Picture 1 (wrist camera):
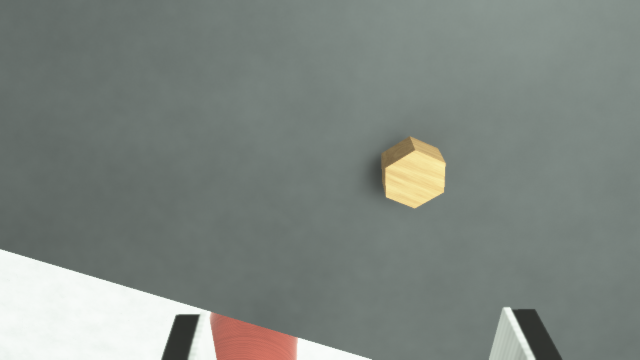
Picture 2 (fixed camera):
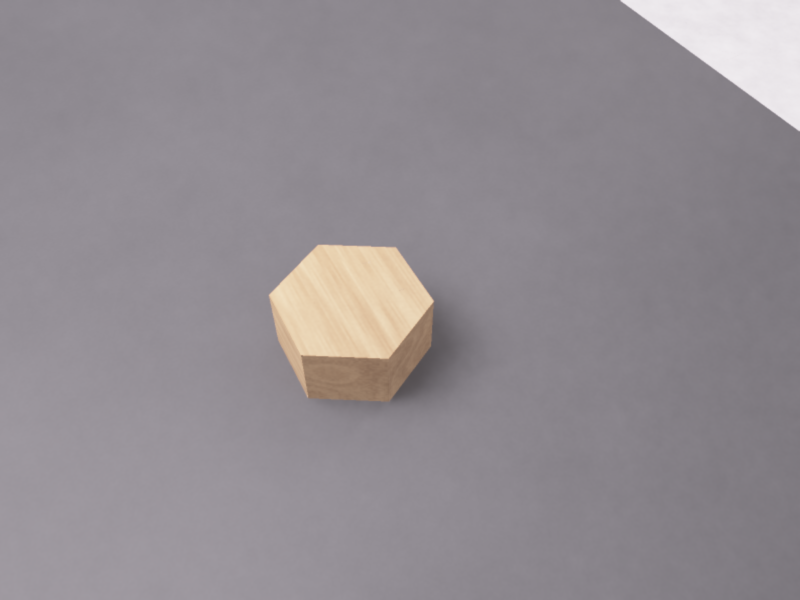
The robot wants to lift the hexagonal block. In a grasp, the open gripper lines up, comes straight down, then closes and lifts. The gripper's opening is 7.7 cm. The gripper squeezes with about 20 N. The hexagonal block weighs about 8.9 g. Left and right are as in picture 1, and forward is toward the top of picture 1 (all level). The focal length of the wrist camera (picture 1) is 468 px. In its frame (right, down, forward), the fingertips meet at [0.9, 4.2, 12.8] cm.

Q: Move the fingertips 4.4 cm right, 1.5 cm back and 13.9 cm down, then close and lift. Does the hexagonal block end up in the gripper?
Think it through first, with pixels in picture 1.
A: Open fingertips: [344, 151] and [485, 149]
Their height above the table: 0.6 cm
Way in: clear.
The fingers overlap it by 1.0 cm from their tips.
Width at the pads: 3.1 cm
Once gripped, the pads press on it head-on.
Weight: about 8.9 g
Center of mass: [412, 172], 1.0 cm horizontally from the middle of where it's gripped
The pads can hold that.
Answer: Yes
